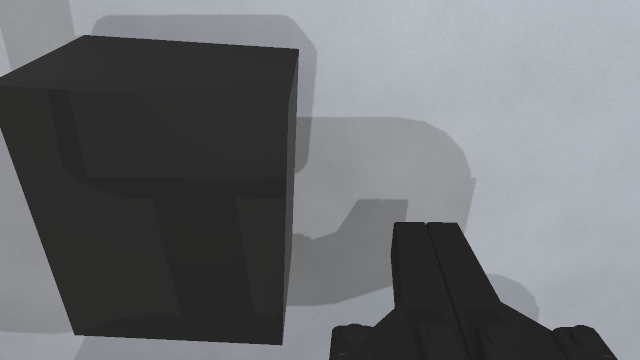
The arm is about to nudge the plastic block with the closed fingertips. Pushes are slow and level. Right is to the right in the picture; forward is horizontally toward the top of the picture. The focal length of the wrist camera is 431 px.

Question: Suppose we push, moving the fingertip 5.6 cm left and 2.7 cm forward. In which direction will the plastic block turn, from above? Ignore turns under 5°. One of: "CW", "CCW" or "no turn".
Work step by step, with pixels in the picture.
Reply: The push goes from (423, 239) to (192, 146).
In the picture, it goes mostly left.
The center of mass is at (185, 193). Projected to the push's height, it's at (170, 224).
The push's line passes above the center of mass.
Pushing left, above the center of mass, turns it counterclockwise.
Answer: CCW
